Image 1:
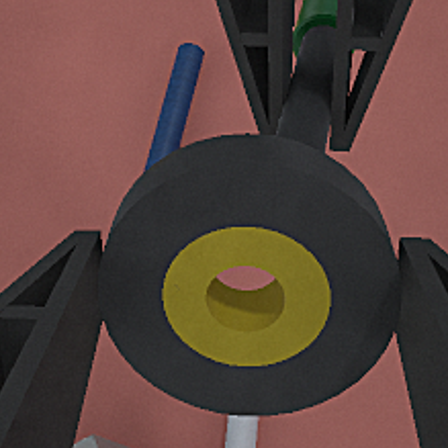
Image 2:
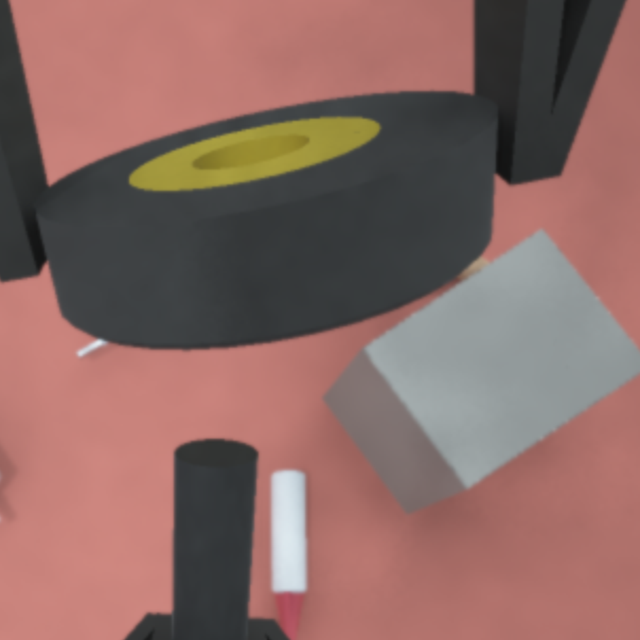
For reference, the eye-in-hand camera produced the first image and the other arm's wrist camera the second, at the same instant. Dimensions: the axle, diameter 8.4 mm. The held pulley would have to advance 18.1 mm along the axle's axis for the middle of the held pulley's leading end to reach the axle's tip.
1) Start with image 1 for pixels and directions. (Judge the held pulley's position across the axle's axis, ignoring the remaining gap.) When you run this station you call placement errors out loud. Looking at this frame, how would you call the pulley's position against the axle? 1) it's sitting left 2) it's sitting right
1
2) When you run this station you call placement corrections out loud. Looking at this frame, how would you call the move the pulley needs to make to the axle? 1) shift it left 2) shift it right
2
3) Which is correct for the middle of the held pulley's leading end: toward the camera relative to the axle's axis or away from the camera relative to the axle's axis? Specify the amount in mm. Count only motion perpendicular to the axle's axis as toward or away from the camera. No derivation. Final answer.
0.2 mm toward
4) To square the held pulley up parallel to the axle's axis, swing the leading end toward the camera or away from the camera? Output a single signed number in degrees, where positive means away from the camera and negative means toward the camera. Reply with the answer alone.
-11
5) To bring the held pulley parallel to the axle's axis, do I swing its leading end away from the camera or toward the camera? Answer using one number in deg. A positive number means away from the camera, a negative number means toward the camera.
-11
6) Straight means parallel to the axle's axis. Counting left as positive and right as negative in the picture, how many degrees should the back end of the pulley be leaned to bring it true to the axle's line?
8°
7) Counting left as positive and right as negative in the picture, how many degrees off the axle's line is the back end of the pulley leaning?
-8°
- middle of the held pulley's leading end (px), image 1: (245, 259)
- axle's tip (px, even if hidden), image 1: (289, 190)
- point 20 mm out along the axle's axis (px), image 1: (269, 276)
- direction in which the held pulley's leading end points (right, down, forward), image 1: [0.15, -0.44, 0.89]
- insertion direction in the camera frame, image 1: [0.29, -0.57, 0.77]
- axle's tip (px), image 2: (216, 452)
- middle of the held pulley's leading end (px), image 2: (261, 265)
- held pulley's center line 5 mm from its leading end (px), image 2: (255, 208)
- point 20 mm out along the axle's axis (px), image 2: (223, 243)
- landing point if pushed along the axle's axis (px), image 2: (250, 455)
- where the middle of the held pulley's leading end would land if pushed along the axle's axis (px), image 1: (266, 184)
